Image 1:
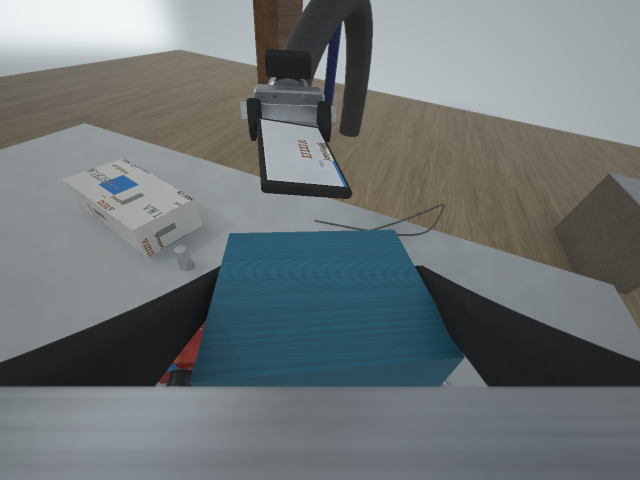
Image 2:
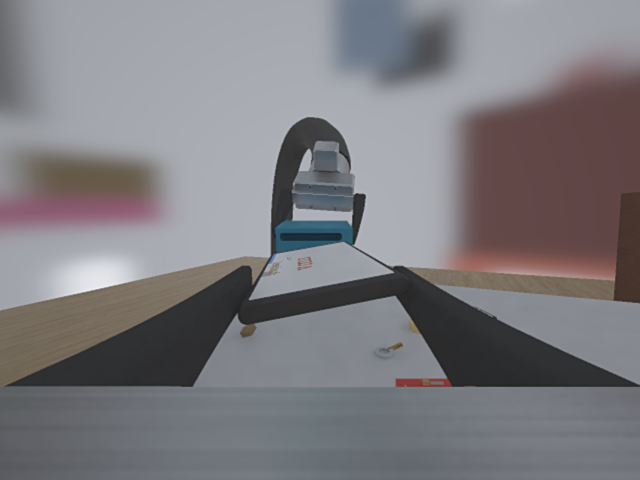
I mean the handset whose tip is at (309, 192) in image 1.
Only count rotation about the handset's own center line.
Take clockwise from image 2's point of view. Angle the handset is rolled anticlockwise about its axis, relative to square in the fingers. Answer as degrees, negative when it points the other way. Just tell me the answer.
9

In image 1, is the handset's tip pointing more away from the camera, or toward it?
toward

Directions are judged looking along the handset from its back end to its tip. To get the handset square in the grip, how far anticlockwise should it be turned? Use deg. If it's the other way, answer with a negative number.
-9

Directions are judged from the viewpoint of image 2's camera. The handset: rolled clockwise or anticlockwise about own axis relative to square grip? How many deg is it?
9 degrees anticlockwise
